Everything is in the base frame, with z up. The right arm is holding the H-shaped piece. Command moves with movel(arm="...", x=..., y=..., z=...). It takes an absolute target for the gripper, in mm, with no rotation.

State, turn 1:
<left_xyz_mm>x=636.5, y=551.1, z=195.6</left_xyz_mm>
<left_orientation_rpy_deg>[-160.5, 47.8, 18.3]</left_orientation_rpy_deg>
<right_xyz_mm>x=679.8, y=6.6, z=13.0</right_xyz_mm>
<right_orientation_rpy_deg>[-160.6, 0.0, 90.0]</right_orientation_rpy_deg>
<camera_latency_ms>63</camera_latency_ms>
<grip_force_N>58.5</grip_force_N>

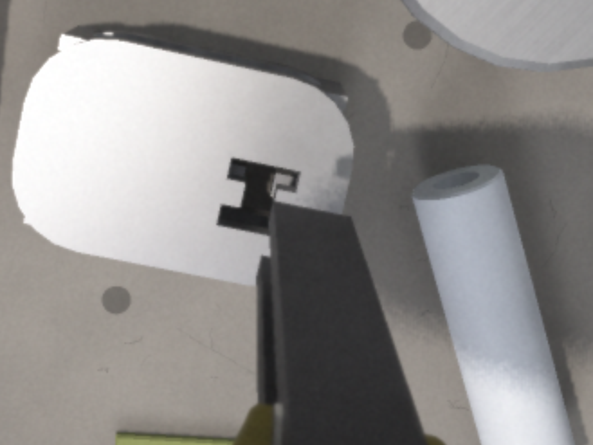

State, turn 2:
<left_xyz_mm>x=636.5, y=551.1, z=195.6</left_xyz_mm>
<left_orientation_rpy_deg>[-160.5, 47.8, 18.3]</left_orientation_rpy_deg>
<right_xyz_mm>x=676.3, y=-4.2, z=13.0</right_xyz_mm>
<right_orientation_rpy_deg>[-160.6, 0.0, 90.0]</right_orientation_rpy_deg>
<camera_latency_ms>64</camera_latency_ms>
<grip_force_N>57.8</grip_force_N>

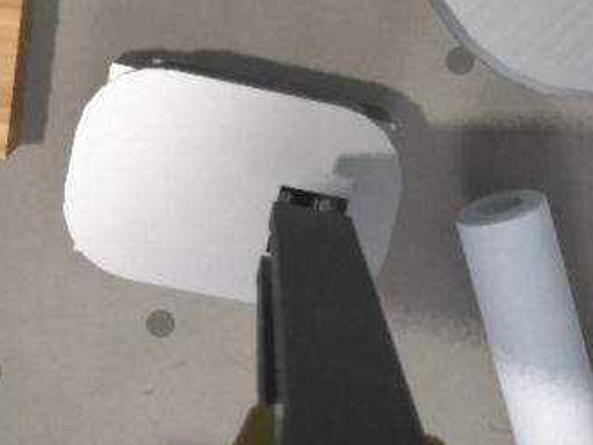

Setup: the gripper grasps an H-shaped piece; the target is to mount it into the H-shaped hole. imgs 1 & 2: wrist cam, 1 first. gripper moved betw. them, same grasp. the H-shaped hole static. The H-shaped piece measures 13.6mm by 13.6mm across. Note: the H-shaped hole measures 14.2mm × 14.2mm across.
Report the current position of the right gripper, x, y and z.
x=676.3, y=-4.2, z=13.0
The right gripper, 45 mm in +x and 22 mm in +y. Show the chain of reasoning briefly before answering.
Now at x=676.3, y=-4.2, z=13.0
Move by x=45.0, y=22.0, z=0.0
x: 676.3 + 45.0 = 721.3
y: -4.2 + 22.0 = 17.8
z: 13.0 + 0.0 = 13.0
So: movel(arm="right", x=721.3, y=17.8, z=13.0)
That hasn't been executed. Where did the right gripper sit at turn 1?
x=679.8, y=6.6, z=13.0
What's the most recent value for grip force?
57.8 N
